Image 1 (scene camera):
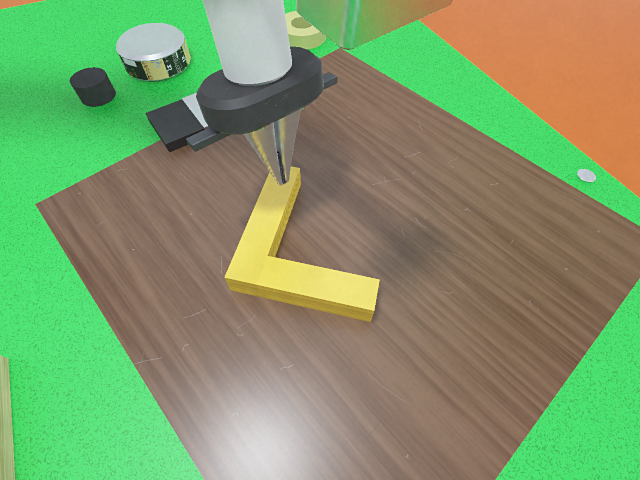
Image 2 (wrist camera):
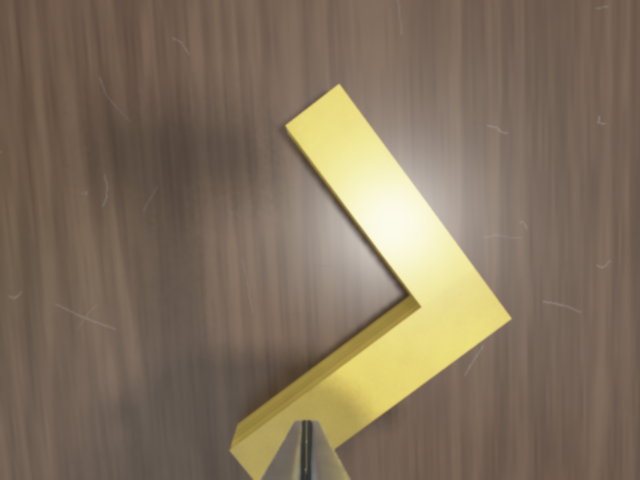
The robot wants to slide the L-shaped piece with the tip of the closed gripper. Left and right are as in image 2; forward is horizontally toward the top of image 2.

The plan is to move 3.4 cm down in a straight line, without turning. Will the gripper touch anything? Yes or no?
Yes
